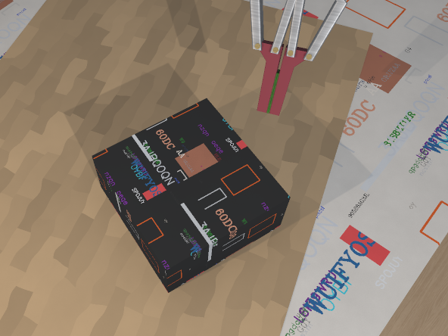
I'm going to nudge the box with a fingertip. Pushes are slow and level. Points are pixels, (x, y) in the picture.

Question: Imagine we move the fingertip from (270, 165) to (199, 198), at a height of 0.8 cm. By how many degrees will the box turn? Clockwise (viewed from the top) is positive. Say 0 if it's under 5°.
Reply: 0

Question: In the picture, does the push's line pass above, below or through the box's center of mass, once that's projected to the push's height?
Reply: Through it

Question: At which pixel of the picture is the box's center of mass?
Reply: (188, 191)

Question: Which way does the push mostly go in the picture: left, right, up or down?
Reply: left
